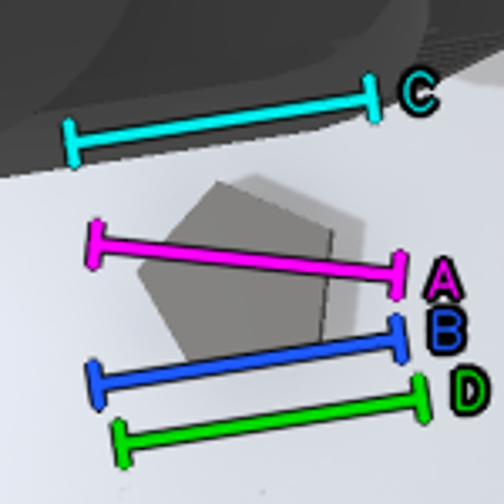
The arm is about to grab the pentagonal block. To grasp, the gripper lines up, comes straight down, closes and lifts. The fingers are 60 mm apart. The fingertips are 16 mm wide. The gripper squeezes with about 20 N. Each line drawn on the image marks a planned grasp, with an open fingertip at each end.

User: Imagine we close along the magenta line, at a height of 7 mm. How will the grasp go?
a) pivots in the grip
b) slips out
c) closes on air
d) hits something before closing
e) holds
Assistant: e
